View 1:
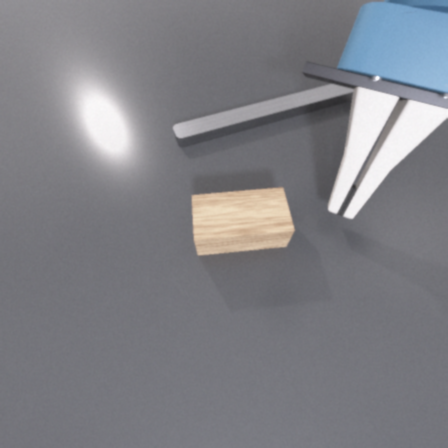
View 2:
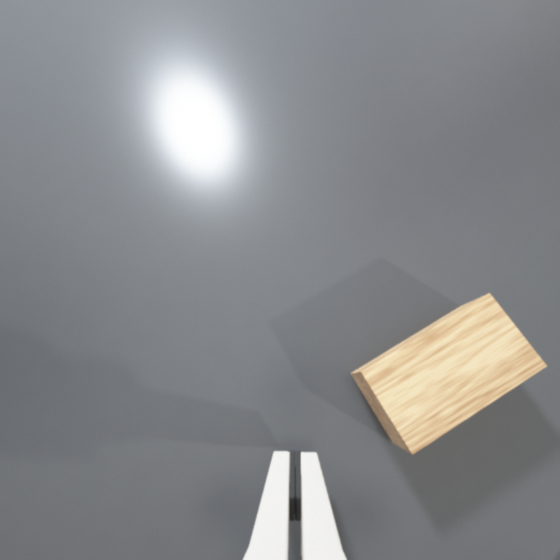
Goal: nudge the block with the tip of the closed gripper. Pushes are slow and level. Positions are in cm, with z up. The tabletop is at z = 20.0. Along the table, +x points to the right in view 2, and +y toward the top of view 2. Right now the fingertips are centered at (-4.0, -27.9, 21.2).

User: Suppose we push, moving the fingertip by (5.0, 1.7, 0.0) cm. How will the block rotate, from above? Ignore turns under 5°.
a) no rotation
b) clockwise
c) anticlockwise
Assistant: c
